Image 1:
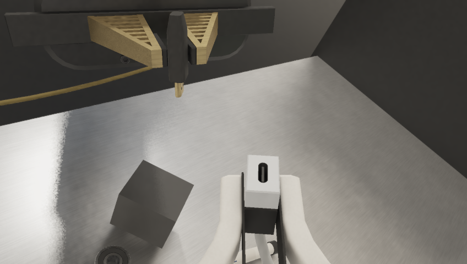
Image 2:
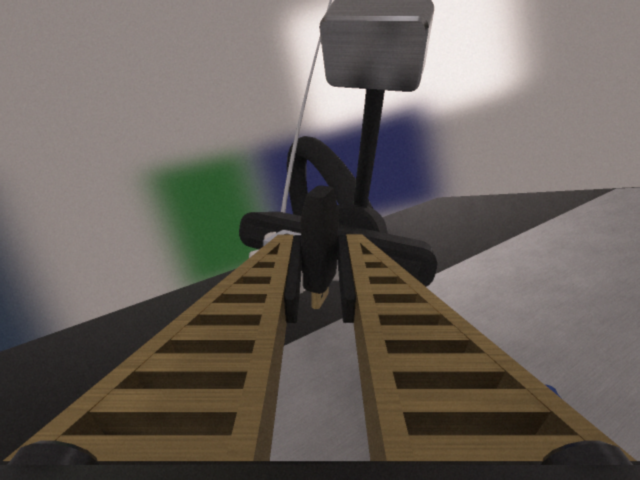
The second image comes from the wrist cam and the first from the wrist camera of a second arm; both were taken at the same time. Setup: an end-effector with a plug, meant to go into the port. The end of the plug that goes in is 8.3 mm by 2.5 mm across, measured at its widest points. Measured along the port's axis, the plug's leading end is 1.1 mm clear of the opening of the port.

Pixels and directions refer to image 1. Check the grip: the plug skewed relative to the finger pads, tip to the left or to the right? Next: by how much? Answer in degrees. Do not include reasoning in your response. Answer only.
0°
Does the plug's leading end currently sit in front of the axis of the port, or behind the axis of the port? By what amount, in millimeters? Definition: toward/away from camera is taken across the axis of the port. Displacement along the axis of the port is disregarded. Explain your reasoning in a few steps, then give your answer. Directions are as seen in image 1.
Image 1: tip at (179, 93), port at (263, 172)
Image 2: tip at (320, 300), port at (284, 236)
Let g be the gap along the axis, d the offset away from image 1's camera, and s the offset to the right in image 1
s ≈ -30.0 mm
In image 1 it looks 28.7 mm out along the axis: 0.68 g + 0.72 d + 0.14 s = 28.7
In image 2 it looks -17.5 mm out along the axis: 0.94 g - 0.32 d + 0.13 s = -17.5
Solving: g = 0.8 mm, d = 44.9 mm
Answer: behind, 44.9 mm
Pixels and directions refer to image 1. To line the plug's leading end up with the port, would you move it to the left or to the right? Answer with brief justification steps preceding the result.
Tip at (179, 93), port at (263, 172)
Gap along the axis ≈ 1.1 mm
Pushed straight in, it lands at (179, 95)
Its miss has a component of 80.3 px to the left
Scale that way ≈ 2.68 px/mm
Offset = 80.3 / 2.68 = 30.0 mm
Answer: right
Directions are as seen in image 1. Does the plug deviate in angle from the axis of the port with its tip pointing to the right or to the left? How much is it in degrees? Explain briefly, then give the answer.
Tip at (179, 93)
30 mm back along its center line: (176, 20)
If it were straight, that would be at (172, 25)
The difference has a component of 3.0 px to the right
At about 2.73 px/mm, that's 3.0 / 2.73 = 1.1 mm
Its tail end leans asin(1.1 / 30) = 2° that way, so its tip points to the left
Answer: left, 2°
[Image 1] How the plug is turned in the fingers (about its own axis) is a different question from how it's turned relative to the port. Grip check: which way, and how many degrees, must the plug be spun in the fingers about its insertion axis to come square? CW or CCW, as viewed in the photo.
CCW 23°
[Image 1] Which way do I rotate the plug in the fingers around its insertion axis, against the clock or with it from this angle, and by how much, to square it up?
Against the clock, 23°
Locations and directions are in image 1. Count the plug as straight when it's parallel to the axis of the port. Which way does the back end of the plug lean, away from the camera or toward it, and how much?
Away from the camera, 11 degrees.
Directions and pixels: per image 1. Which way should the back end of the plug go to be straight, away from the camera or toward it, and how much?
Toward the camera, 11 degrees.
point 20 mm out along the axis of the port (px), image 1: (267, 125)
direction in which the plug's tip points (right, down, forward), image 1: [-0.04, 0.87, 0.50]
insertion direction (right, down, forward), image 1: [-0.02, 0.76, 0.65]
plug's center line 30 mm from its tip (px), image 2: (320, 201)
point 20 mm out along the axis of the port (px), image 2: (286, 192)
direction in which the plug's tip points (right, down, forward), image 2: [0.00, 0.86, 0.50]
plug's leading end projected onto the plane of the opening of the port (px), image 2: (319, 303)
